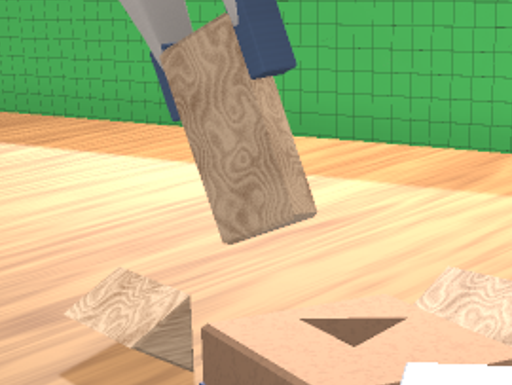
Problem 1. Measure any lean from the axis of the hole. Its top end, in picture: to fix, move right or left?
right
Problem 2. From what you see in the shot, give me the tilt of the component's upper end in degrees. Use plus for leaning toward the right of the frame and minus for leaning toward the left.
-18°
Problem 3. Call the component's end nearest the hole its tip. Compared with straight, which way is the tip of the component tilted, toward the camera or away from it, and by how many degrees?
Toward the camera, 15°
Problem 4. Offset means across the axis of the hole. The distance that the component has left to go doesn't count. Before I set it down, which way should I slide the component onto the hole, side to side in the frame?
Right
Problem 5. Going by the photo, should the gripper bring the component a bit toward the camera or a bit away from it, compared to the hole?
A bit away from the camera, 10.4 mm.
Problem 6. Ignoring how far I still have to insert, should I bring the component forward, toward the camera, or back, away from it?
I should bring it back.
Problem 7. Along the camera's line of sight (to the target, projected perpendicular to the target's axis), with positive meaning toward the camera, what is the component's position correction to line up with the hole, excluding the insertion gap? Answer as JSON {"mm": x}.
{"mm": -10.4}
